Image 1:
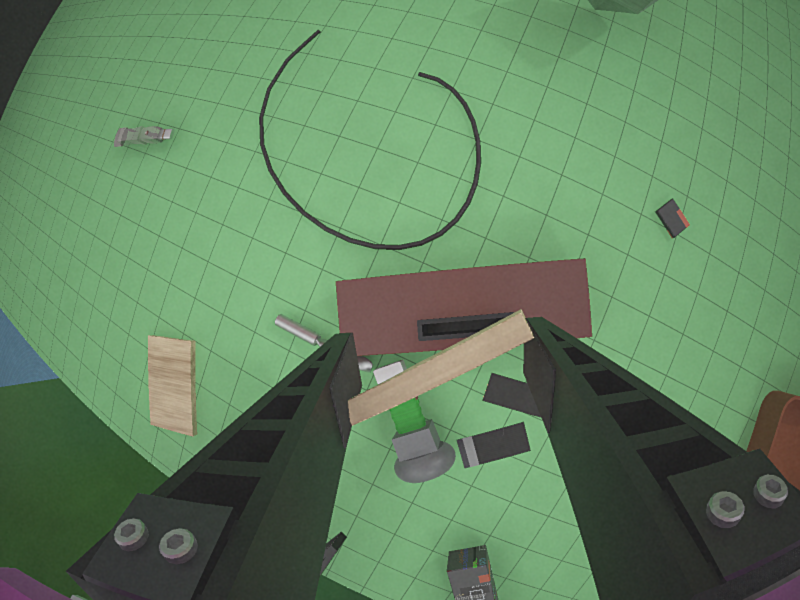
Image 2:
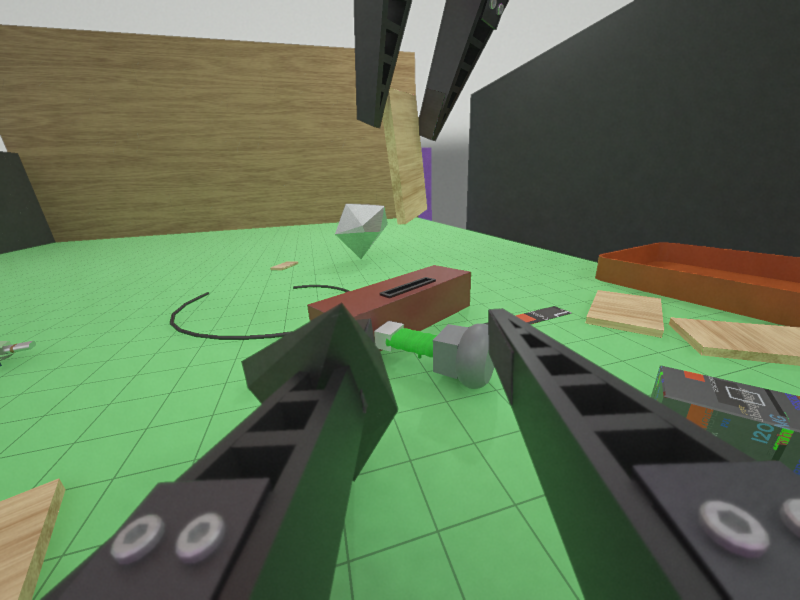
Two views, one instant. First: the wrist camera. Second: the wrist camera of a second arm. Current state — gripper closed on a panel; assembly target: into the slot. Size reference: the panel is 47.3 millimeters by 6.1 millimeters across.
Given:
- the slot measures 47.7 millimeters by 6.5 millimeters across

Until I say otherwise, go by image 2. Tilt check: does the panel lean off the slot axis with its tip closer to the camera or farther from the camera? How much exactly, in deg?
5.4 degrees farther
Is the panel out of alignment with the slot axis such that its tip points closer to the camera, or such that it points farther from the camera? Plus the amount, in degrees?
5.4 degrees farther
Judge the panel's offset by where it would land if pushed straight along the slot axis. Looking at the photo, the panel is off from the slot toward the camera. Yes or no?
Yes
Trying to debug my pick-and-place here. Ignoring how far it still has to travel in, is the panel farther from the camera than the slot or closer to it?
Closer
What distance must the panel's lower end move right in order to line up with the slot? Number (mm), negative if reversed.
-5
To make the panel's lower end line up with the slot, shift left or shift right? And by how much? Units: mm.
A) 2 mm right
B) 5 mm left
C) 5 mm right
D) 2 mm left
B
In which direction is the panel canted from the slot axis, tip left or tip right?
Right
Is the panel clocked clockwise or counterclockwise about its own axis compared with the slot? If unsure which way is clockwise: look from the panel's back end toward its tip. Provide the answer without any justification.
Counterclockwise
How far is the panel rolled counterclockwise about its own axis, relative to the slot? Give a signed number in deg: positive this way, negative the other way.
23.1
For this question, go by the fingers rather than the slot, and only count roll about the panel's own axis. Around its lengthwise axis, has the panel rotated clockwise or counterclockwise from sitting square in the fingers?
Counterclockwise
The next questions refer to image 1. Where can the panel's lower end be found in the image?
[472, 343]
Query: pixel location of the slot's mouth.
[466, 326]
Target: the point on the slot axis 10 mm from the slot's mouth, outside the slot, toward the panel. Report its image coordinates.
[466, 327]
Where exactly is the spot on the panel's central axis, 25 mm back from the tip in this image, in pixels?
[463, 350]
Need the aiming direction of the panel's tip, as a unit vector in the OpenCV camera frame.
[0.29, 0.00, 0.96]
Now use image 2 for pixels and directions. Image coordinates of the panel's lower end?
[413, 216]
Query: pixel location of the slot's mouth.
[409, 285]
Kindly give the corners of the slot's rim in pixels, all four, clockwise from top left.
[383, 292], [425, 278], [431, 279], [389, 294]
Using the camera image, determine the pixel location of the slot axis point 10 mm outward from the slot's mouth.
[408, 273]
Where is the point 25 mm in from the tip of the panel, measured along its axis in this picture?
[409, 179]
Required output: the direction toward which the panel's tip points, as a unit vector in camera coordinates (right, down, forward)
[0.14, 0.89, 0.43]
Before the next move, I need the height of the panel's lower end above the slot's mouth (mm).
52
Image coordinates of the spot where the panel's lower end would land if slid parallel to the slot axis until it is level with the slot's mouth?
[415, 286]
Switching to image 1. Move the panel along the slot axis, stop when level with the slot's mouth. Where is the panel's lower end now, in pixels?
[471, 335]
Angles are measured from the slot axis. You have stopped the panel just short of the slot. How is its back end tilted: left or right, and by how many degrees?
Left, 7.6°
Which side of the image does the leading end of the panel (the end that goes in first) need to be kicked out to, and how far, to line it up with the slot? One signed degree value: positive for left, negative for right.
7.6°
